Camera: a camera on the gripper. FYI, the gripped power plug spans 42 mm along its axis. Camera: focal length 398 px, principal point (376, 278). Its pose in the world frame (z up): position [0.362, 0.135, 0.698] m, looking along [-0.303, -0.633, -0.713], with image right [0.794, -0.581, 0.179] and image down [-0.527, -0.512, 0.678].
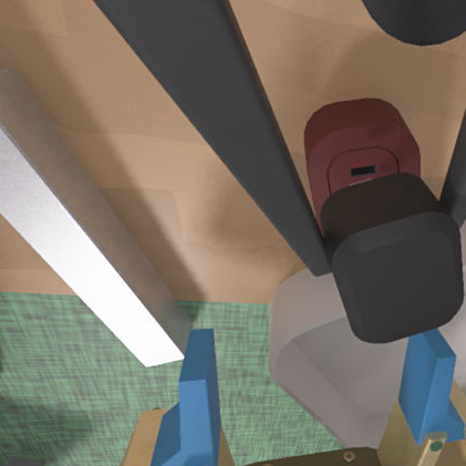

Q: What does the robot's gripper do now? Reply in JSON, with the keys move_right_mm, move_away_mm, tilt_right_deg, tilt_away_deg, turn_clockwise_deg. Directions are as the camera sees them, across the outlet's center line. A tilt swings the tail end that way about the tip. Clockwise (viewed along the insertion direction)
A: {"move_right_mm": 1.1, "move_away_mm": 2.1, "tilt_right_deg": -4, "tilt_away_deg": 5, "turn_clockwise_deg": 6}
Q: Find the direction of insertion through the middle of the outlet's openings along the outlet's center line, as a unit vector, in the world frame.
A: [0.00, 0.00, -1.00]
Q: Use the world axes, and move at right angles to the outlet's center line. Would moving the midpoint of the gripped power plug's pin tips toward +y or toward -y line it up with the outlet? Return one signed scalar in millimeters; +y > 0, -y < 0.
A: -2.4
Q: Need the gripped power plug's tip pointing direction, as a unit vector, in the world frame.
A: [-0.10, -0.05, -0.99]
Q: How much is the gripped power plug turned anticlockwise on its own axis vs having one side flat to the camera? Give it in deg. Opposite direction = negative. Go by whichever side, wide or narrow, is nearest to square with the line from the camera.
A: -10
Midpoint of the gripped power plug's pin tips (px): (365, 202)
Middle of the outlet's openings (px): (365, 189)
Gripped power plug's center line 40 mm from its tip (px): (404, 287)
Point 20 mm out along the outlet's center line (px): (376, 227)
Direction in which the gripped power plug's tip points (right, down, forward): [-0.23, -0.60, 0.77]
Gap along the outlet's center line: 10.0 mm
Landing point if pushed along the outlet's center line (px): (360, 185)
